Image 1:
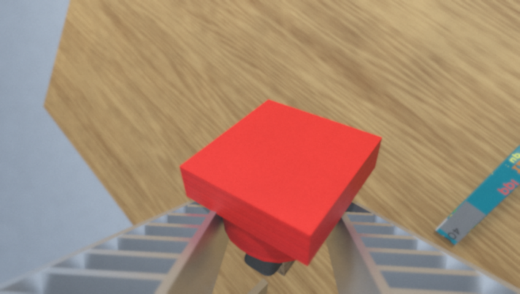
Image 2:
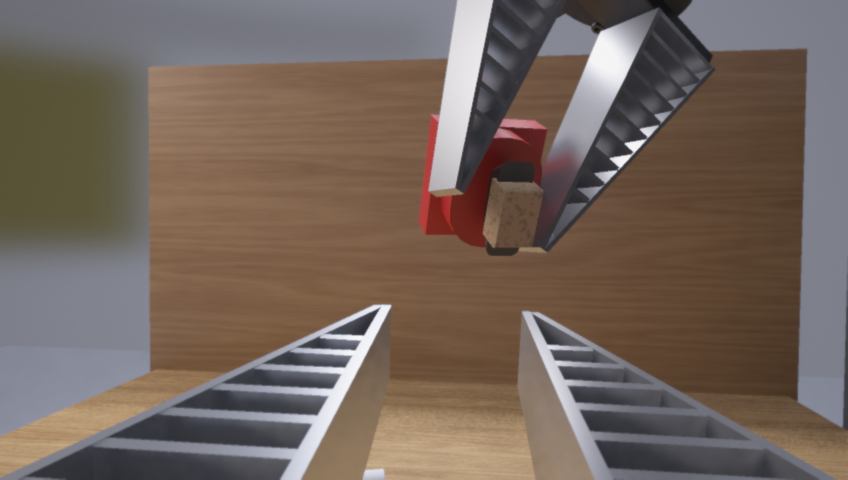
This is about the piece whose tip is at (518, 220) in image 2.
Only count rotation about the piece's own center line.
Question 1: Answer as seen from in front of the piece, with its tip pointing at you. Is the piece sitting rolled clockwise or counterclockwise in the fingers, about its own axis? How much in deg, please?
Counterclockwise, 32°
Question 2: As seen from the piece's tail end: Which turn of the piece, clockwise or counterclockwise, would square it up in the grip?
Counterclockwise
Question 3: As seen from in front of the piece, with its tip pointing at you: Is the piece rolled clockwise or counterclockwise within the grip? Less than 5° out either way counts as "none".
Counterclockwise
